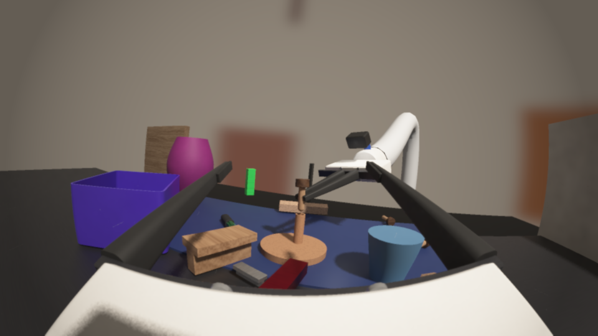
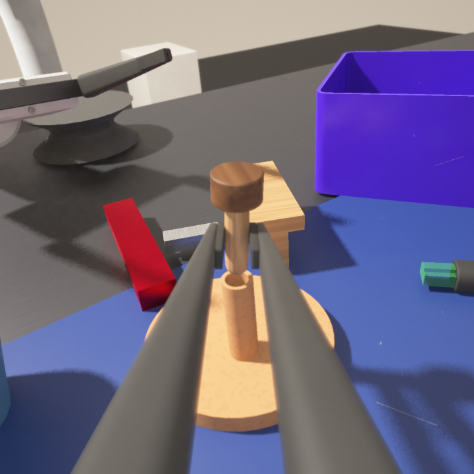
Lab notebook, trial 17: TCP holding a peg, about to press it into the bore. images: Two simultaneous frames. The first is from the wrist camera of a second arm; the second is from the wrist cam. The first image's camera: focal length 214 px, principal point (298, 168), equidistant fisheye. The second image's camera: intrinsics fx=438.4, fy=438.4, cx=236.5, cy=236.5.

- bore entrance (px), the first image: (300, 214)
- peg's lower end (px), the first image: (300, 211)
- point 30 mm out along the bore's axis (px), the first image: (302, 191)
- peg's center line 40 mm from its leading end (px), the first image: (302, 180)
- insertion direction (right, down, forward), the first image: [-0.09, 0.99, 0.05]
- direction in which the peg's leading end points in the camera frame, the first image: [-0.05, 1.00, -0.02]
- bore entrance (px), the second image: (236, 278)
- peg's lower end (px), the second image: (237, 272)
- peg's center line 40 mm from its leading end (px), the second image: (237, 177)
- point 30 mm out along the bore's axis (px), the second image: (230, 211)
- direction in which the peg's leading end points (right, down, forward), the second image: [0.00, 0.83, 0.56]
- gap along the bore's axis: 3.7 mm
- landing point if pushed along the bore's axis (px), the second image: (237, 279)
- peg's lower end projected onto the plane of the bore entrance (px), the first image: (300, 214)
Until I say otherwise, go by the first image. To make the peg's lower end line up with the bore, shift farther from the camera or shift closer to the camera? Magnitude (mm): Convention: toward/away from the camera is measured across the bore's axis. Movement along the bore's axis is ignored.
closer, 0.7 mm
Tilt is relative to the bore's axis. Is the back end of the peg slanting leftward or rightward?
It slants leftward.
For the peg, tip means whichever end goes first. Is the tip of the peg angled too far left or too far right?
Too far right
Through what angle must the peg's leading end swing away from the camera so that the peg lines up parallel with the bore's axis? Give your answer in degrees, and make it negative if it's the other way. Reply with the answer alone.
+4
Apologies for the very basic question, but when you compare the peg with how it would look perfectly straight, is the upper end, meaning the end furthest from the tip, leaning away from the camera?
Yes
